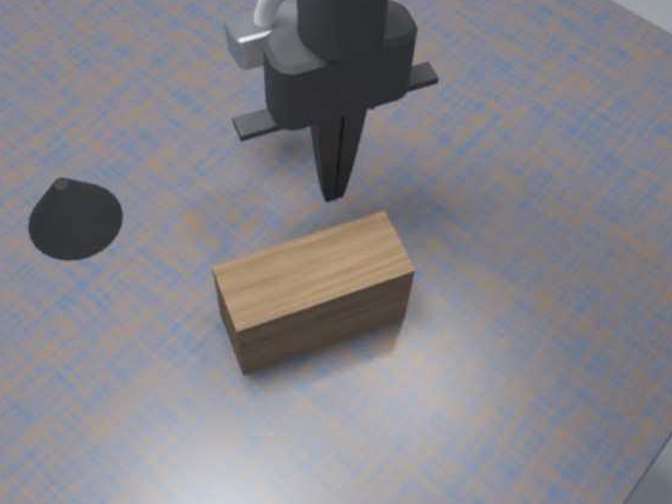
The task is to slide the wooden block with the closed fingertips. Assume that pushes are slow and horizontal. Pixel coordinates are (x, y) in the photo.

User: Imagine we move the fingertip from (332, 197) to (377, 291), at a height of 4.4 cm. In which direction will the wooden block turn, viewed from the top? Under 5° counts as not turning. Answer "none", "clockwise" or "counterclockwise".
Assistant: clockwise
